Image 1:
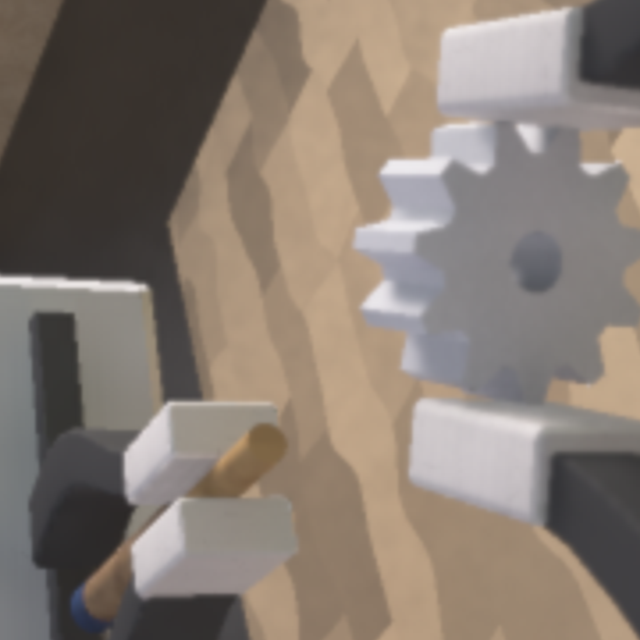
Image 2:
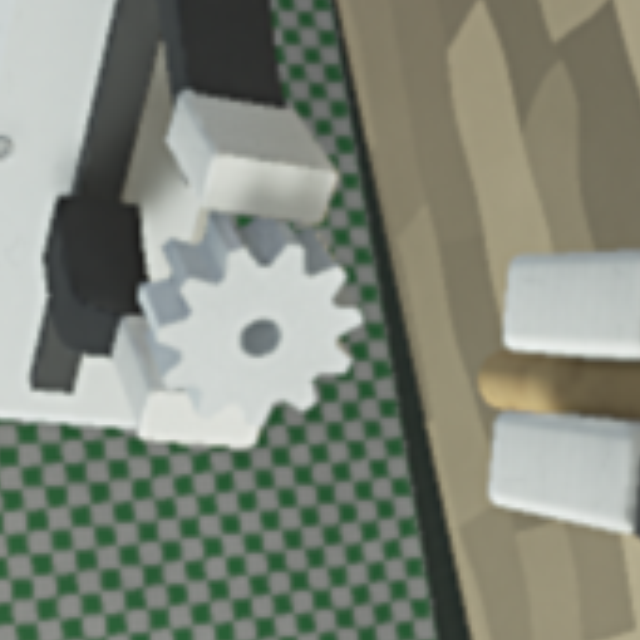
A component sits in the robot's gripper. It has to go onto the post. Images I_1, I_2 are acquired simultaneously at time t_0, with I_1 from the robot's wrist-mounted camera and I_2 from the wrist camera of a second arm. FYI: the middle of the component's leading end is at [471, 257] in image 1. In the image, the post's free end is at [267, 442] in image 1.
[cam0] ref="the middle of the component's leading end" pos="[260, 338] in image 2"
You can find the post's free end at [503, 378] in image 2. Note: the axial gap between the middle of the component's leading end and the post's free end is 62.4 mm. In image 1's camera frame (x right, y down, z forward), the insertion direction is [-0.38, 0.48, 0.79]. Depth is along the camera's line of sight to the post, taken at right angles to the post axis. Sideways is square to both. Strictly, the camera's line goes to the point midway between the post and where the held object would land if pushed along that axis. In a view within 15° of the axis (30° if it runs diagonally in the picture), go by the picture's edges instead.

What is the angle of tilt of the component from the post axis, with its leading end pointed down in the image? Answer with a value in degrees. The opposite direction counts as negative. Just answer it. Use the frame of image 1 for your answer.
-24

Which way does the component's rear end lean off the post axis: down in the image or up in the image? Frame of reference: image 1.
down

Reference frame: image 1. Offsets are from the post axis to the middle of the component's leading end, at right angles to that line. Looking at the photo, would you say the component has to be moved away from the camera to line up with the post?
Yes

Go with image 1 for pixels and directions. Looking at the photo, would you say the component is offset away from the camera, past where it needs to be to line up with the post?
No
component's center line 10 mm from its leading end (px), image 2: [242, 303]
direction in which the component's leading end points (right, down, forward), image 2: [0.31, 0.52, -0.80]
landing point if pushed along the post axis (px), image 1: [258, 460]
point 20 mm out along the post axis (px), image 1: [324, 387]
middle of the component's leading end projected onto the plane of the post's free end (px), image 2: [491, 352]
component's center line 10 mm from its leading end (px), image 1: [524, 261]

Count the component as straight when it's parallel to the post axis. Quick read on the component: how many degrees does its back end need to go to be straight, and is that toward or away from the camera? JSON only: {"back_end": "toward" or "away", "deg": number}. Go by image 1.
{"back_end": "away", "deg": 18}

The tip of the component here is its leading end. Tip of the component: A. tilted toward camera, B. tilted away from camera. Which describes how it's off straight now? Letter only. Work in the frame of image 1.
B
